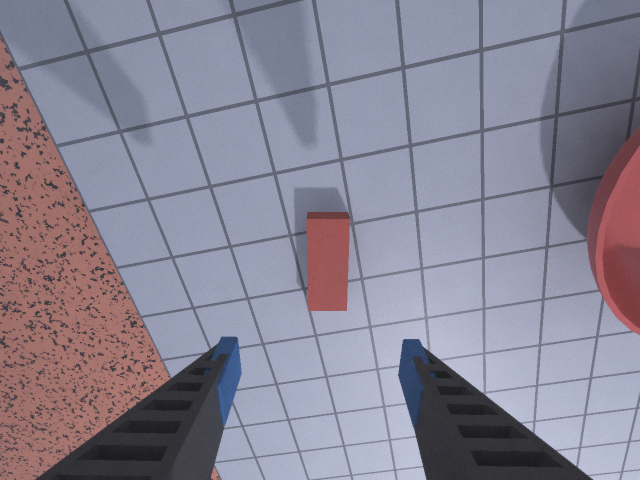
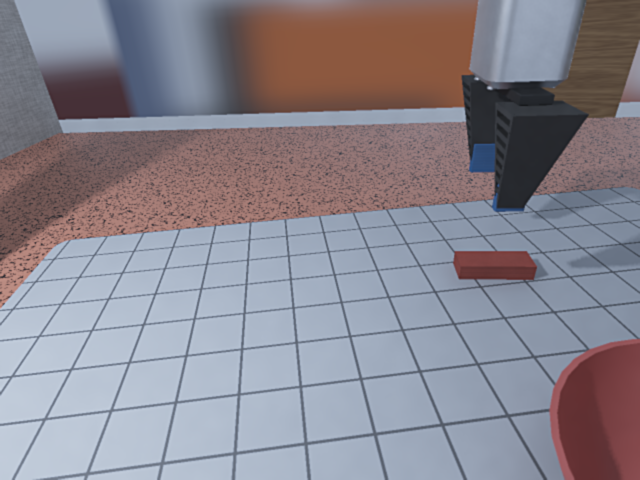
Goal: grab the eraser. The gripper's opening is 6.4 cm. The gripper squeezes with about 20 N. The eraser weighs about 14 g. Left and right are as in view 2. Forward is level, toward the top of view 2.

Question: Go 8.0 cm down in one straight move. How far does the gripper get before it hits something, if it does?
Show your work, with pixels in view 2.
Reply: Path of the gripper's tip: (493, 188) to (477, 275)
Height above the table: 7.2 cm to -0.7 cm
After 7.2 cm, a finger hits the table at (480, 247).
Answer: About 7.2 cm
